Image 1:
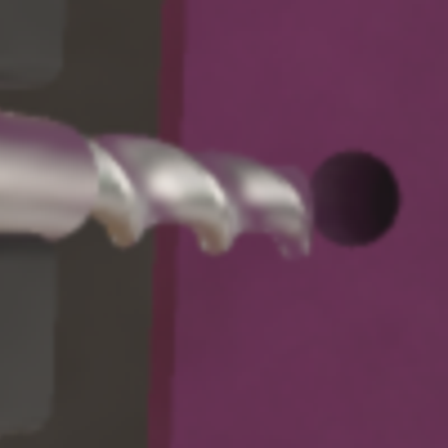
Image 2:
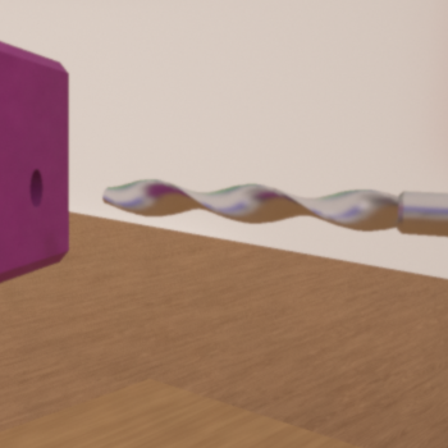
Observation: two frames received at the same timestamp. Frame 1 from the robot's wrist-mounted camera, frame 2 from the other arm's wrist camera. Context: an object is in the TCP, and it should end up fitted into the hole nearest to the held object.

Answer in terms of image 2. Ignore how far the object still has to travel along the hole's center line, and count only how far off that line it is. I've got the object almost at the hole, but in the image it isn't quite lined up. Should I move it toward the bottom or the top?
top
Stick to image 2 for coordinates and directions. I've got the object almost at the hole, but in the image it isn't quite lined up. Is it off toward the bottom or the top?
bottom
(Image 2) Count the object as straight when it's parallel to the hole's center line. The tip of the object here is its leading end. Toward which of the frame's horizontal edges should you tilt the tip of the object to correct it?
Toward the bottom edge
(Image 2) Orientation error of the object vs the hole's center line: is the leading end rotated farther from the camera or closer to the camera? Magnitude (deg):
1.7° farther
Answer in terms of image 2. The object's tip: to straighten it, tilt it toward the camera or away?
Toward, by 1.7°.
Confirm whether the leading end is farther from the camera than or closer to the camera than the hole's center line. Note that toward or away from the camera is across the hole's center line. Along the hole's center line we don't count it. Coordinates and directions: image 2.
farther
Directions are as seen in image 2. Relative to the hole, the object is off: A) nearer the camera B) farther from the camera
B
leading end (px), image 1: (292, 212)
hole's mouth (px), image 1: (353, 198)
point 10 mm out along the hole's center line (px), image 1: (303, 196)
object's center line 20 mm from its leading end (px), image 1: (153, 194)
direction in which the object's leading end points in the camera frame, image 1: [0.31, 0.04, 0.95]
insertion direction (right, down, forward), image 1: [0.27, 0.01, 0.96]
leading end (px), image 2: (107, 195)
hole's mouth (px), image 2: (36, 188)
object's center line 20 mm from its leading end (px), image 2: (277, 205)
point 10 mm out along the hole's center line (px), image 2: (113, 189)
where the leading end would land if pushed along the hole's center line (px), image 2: (38, 194)
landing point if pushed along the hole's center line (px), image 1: (338, 213)
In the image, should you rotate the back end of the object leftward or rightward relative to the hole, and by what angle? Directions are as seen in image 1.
Rightward, 2.2°
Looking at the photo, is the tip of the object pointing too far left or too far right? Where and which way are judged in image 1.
It's pointing too far right.
